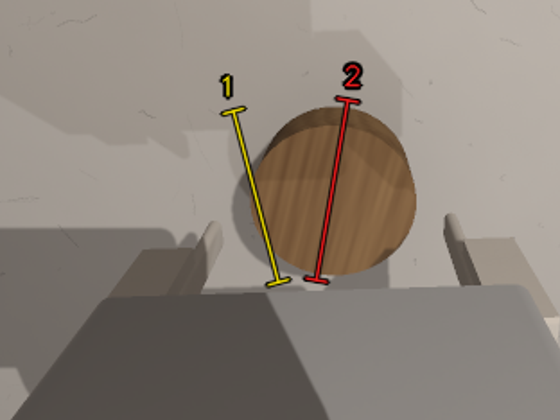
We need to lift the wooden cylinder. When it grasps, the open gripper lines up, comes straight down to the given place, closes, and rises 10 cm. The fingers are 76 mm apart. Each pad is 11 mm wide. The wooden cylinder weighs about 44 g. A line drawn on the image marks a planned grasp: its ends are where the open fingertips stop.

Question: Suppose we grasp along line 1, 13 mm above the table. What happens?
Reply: It slips out as the fingers close.
